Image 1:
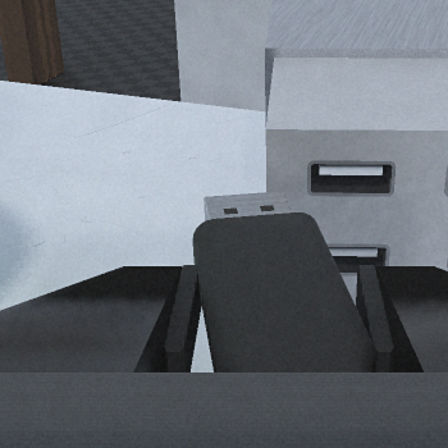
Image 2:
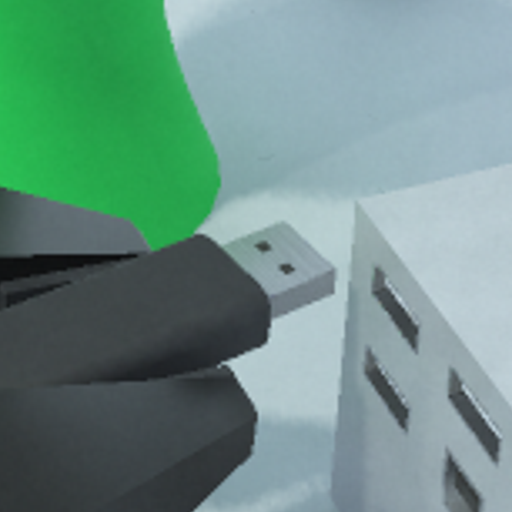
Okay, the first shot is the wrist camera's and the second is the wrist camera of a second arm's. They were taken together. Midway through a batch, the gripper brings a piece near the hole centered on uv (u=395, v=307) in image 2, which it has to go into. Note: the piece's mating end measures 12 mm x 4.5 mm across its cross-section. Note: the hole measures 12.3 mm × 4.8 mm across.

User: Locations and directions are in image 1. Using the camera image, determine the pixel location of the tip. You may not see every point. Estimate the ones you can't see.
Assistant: (243, 206)
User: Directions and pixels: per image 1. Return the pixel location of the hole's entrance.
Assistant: (351, 178)
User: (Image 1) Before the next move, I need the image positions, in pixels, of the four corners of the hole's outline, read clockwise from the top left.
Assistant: (311, 163), (392, 164), (390, 193), (310, 192)
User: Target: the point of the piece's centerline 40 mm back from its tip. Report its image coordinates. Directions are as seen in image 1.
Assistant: (292, 361)
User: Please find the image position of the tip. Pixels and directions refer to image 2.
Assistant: (309, 256)
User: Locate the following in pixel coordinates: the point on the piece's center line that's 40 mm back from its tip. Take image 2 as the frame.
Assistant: (44, 365)
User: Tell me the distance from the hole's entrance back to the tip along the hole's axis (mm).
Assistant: 4.5 mm
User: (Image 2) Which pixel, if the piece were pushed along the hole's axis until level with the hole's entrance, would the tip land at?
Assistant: (340, 249)
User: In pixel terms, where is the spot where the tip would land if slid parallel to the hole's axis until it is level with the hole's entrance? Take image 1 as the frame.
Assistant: (245, 194)
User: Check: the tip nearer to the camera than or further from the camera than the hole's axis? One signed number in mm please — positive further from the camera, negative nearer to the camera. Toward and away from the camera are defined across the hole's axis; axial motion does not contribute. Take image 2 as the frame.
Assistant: 13.6
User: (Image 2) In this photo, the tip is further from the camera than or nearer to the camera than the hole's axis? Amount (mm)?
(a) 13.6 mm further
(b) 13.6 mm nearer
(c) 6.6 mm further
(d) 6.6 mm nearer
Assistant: a
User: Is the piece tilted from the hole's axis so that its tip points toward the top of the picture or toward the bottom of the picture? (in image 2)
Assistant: up
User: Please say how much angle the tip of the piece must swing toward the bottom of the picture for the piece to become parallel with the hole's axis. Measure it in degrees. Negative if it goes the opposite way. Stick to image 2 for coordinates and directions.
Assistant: 8
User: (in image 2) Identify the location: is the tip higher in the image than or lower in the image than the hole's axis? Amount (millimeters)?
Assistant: higher, 9.1 mm
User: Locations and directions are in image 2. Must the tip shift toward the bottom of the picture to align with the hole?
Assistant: yes
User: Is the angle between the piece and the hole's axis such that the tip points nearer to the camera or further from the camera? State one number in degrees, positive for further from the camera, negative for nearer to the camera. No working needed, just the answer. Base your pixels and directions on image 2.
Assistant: 9
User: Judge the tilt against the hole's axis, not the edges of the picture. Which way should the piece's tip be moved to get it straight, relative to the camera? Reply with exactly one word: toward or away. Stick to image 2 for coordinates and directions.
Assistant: toward
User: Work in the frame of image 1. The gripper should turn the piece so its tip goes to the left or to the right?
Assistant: So the tip goes to the right.
